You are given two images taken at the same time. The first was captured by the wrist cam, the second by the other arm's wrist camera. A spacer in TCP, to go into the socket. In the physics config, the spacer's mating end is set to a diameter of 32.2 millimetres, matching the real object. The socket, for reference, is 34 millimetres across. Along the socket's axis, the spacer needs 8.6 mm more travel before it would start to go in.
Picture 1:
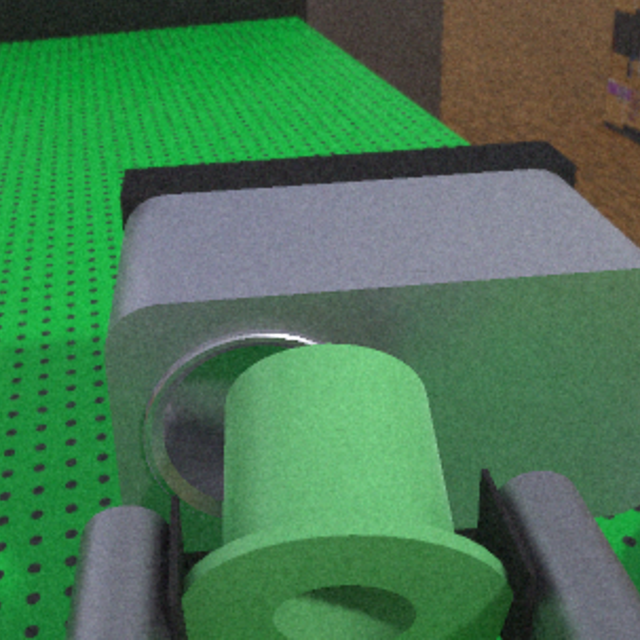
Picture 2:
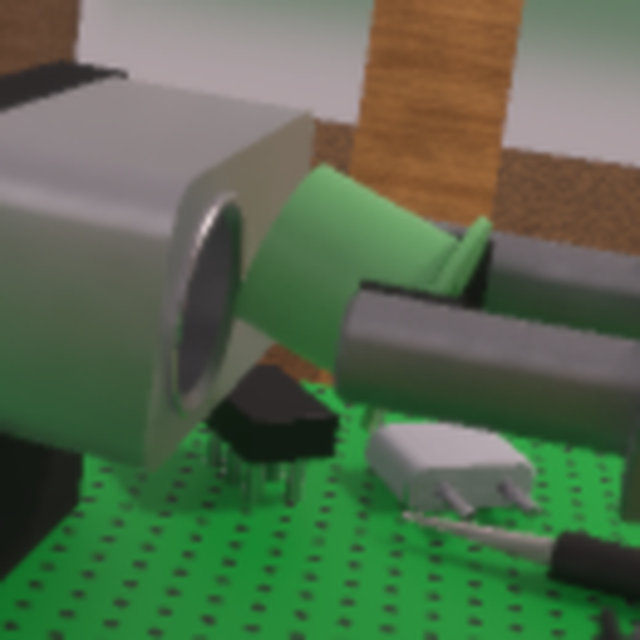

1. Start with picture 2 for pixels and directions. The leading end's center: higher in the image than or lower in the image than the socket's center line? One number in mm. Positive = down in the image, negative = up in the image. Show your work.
Leading end at (281, 242), socket at (212, 306)
Gap along the axis ≈ 8.6 mm
Pushed straight in, it lands at (236, 233)
Its miss has a component of 77.0 px up in the image
Scale that way ≈ 5.53 px/mm
Offset = 77.0 / 5.53 = 13.9 mm
=> -13.9

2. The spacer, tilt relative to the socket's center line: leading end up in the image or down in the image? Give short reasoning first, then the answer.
Leading end at (281, 242)
10 mm back along its center line: (329, 269)
If it were straight, that would be at (335, 252)
The difference has a component of 17.7 px down in the image
At about 5.55 px/mm, that's 17.7 / 5.55 = 3.2 mm
Its tail end leans asin(3.2 / 10) = 19° that way, so its leading end points up in the image
=> up

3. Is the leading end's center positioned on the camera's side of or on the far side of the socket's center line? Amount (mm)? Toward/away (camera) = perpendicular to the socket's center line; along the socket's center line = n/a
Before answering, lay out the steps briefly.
Picture 2: leading end at (281, 242), socket at (212, 306)
Picture 1: leading end at (325, 407), socket at (260, 436)
Let g be the gap along the axis, d the offset away from picture 2's camera, and s the offset downward in picture 2
s ≈ -13.9 mm
In picture 2 it looks 9.8 mm out along the axis: 0.97 g + 0.24 d + 0.01 s = 9.8
In picture 1 it looks 10.8 mm across the axis (right is positive): 0.94 d - 0.34 s = 10.8
Solving: g = 8.6 mm, d = 6.5 mm
=> far side, 6.5 mm
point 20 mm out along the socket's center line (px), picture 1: (271, 524)
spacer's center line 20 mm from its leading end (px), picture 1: (336, 531)
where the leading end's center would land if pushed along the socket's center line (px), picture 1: (317, 375)

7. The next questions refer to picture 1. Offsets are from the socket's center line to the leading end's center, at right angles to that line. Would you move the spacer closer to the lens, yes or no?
No

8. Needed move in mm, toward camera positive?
-10.2 mm
